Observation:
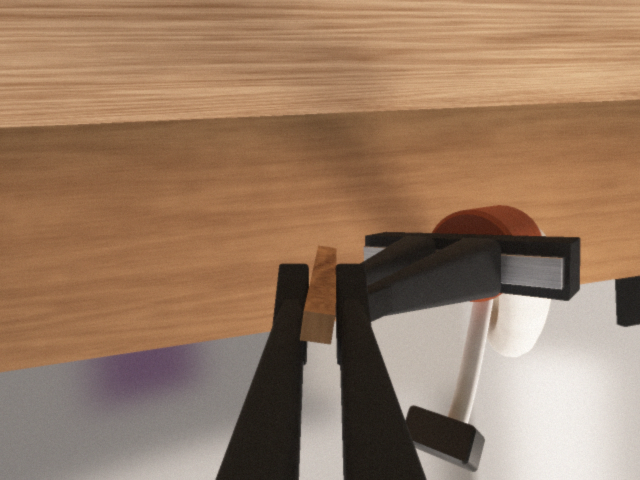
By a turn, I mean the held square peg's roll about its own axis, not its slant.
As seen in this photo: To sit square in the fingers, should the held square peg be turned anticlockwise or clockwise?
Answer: anticlockwise
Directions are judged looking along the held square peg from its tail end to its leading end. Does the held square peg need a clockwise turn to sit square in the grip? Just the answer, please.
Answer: no
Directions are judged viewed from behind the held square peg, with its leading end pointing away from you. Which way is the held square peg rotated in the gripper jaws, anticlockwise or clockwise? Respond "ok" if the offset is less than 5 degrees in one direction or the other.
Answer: clockwise
